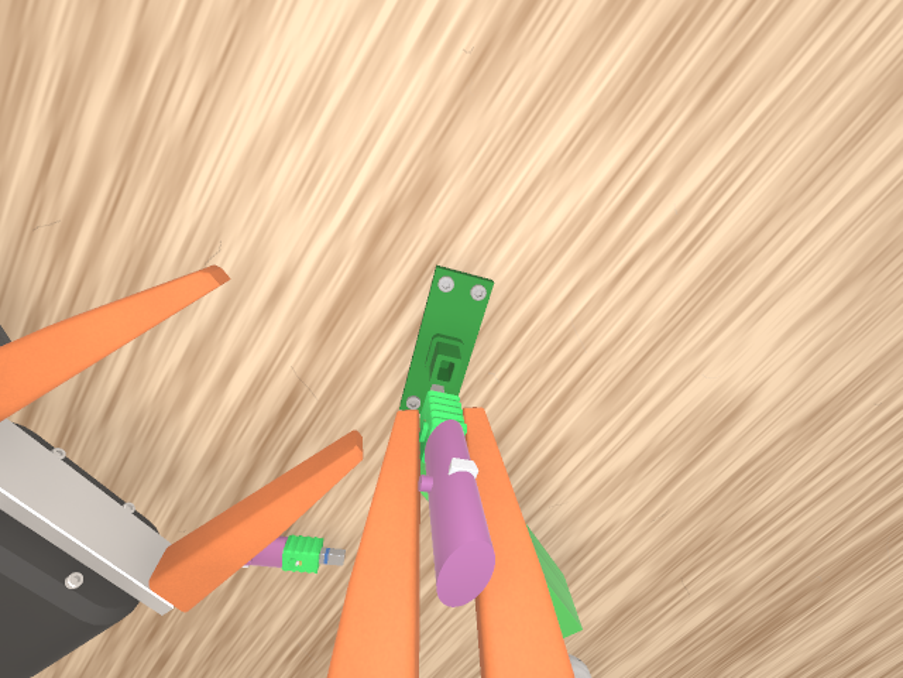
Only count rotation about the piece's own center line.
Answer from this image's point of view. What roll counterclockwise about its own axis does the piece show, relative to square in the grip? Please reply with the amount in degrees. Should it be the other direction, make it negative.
-17.9
